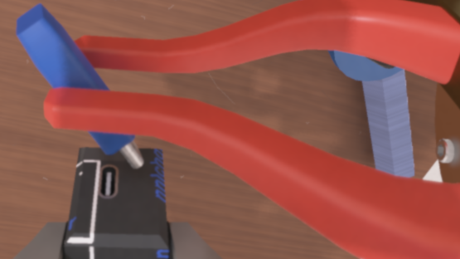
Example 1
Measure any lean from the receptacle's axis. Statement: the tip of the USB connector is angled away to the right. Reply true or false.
true
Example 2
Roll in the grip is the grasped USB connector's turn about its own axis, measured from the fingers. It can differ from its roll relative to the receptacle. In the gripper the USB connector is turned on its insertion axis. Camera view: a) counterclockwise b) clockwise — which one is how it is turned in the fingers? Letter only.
a
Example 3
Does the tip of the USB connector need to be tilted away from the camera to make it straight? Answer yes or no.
yes
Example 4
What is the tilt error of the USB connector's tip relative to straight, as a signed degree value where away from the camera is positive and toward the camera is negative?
-3°
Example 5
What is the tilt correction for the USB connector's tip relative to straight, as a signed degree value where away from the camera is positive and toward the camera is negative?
+3°
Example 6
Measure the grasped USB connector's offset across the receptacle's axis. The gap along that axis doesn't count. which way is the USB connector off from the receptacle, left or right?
right
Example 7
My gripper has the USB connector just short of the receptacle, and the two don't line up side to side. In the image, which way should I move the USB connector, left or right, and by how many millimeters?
Left, 5.5 mm
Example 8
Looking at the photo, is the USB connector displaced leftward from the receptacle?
No
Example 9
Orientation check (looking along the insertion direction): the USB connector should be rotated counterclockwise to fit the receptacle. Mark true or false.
False
